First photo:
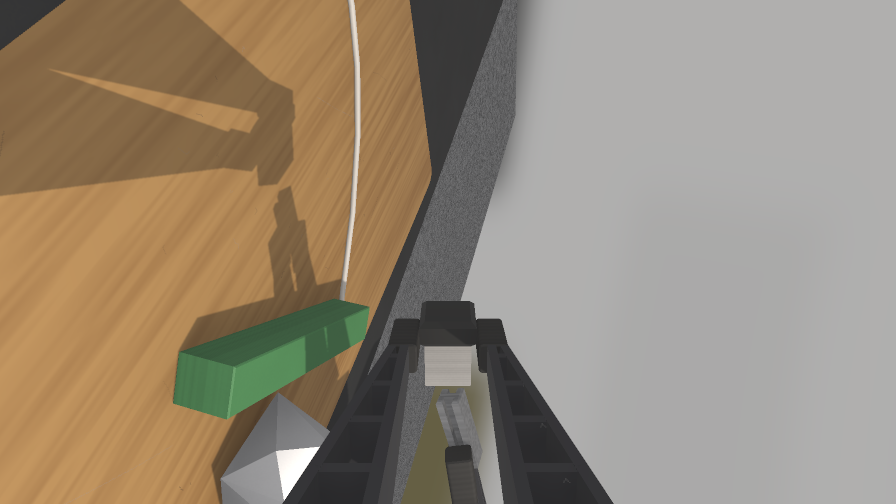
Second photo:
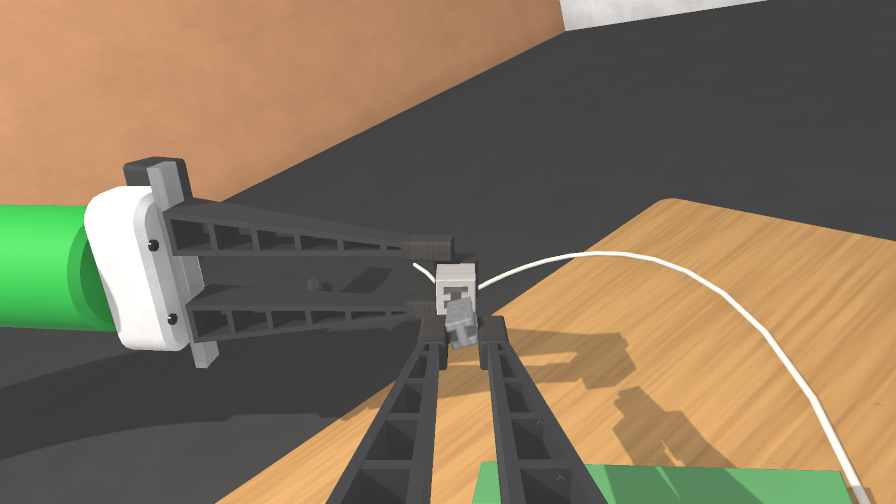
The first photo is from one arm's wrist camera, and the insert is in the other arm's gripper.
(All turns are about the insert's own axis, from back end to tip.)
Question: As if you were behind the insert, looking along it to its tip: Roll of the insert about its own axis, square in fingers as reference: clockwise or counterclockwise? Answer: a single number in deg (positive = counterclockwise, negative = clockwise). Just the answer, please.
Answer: 16
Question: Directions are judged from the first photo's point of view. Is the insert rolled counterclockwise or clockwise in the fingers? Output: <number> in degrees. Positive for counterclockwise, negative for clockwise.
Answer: -16
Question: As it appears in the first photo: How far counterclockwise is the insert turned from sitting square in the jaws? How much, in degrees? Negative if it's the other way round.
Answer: -16
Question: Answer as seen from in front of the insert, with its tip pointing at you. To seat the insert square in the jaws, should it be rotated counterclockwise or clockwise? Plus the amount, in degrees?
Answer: counterclockwise, 16 degrees
